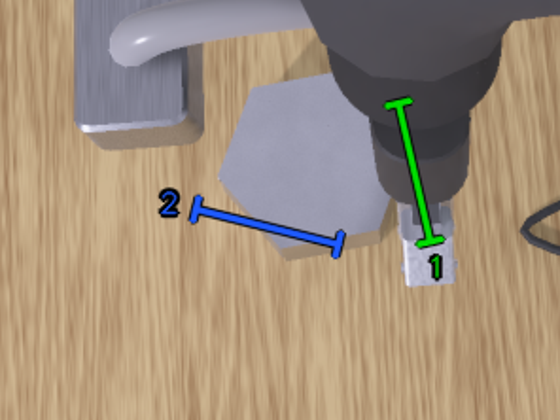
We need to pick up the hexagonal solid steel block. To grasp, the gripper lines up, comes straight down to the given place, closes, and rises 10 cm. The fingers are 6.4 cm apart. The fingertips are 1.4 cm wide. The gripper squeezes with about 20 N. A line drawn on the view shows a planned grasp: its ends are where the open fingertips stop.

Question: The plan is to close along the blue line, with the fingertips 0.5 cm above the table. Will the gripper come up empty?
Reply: Yes
